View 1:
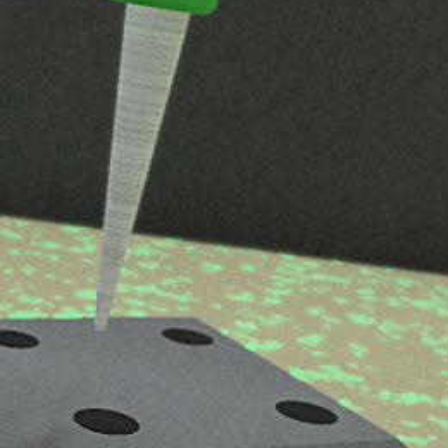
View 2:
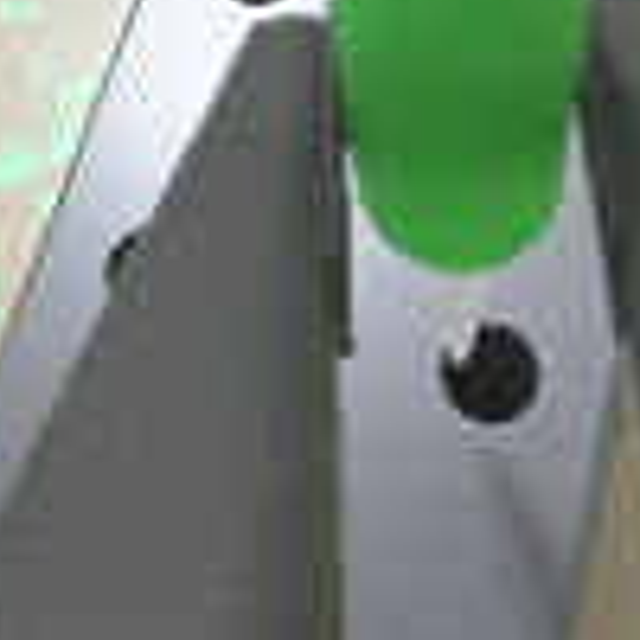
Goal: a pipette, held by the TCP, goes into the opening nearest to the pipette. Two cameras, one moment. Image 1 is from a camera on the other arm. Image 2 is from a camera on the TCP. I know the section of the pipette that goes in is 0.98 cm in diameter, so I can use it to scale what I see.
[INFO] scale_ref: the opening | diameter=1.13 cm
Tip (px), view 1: (99, 329)
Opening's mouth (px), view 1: (106, 421)
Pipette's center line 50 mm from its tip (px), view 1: (155, 22)
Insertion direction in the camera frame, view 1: [-0.12, 0.96, 0.26]
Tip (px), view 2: (458, 352)
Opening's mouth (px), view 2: (489, 372)
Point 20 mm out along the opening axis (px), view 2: (485, 322)
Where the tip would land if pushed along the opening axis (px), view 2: (463, 390)
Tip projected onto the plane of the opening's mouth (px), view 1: (85, 416)
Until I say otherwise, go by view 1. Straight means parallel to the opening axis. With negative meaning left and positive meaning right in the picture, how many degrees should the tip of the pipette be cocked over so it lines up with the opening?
2°
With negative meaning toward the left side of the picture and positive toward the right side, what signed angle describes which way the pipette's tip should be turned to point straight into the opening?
+2°
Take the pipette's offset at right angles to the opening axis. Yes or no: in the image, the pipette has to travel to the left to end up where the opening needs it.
No
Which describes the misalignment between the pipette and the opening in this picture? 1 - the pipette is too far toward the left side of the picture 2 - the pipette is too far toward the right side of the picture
1
